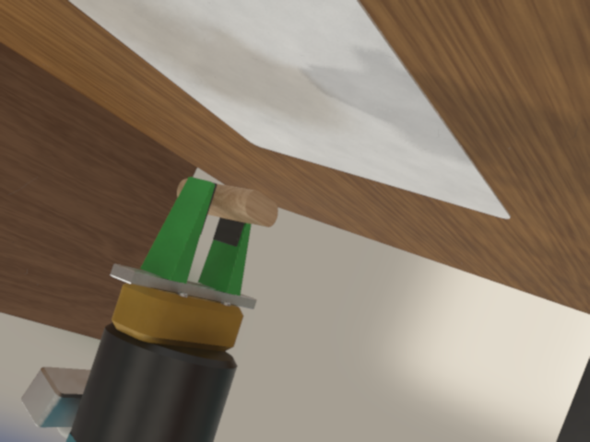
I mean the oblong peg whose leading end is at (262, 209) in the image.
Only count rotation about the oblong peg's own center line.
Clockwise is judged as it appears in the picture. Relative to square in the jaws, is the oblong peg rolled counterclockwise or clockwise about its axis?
Clockwise

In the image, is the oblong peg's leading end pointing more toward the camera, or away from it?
Toward
